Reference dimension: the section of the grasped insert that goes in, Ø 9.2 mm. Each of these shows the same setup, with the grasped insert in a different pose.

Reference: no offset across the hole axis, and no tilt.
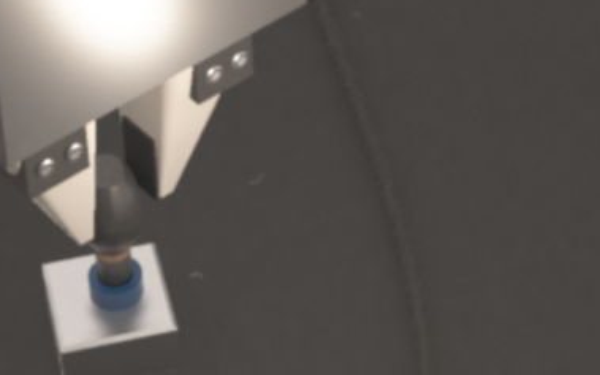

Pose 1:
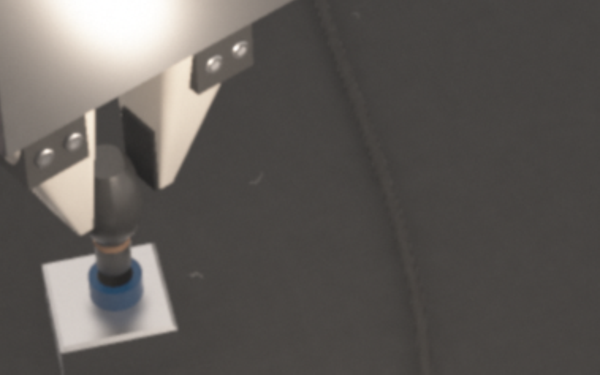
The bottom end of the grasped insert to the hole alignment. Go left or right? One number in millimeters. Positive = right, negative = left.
0

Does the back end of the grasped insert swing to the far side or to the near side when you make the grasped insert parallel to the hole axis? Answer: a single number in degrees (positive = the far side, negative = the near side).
0

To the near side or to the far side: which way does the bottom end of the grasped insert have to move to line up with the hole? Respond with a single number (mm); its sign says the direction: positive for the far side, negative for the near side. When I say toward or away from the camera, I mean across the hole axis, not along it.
0
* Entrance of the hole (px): (115,274)
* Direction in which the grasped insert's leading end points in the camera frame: [-0.01, 0.80, 0.60]

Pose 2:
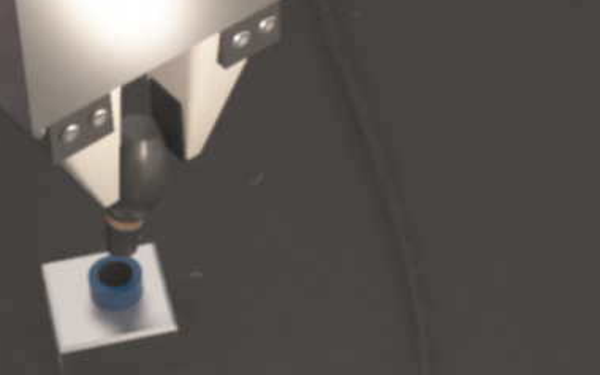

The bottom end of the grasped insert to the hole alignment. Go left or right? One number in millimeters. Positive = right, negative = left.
-2

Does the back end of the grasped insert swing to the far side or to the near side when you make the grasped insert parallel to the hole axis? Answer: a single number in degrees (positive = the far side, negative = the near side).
-11

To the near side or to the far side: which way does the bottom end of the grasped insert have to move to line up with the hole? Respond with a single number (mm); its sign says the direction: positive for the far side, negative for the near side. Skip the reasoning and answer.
-1
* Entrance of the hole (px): (115,274)
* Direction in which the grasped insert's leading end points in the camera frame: [-0.19, 0.89, 0.41]

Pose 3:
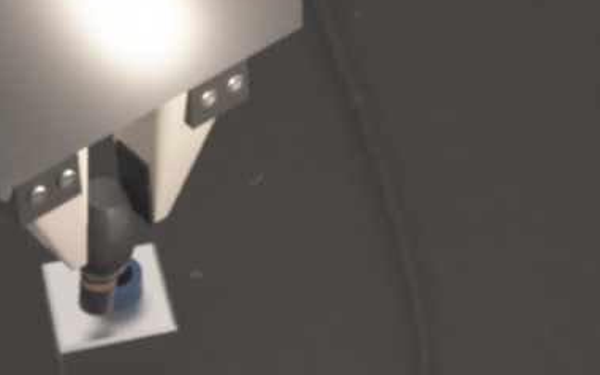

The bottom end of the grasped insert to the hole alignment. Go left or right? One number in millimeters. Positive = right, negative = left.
+6

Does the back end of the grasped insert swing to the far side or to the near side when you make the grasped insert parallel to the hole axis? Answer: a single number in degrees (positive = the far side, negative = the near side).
-5

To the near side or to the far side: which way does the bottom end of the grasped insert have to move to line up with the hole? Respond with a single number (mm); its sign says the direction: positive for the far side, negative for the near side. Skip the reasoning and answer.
+10
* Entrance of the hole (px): (115,274)
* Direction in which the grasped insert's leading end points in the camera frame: [-0.12, 0.85, 0.51]

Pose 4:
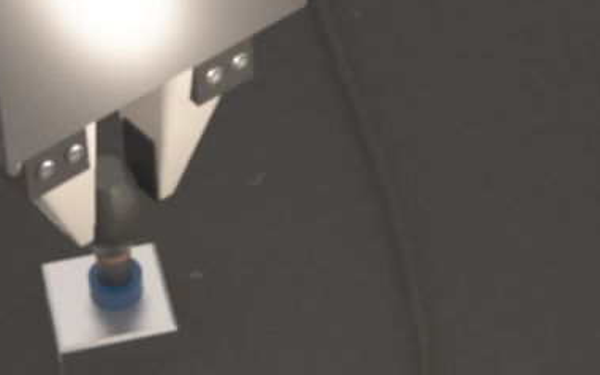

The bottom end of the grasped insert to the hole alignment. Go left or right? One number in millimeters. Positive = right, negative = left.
0

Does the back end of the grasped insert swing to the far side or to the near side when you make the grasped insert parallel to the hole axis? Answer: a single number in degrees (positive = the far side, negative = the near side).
0

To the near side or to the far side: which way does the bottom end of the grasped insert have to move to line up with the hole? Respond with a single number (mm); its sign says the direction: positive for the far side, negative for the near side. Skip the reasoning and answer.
0
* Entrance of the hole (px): (115,274)
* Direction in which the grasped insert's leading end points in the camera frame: [-0.01, 0.80, 0.60]
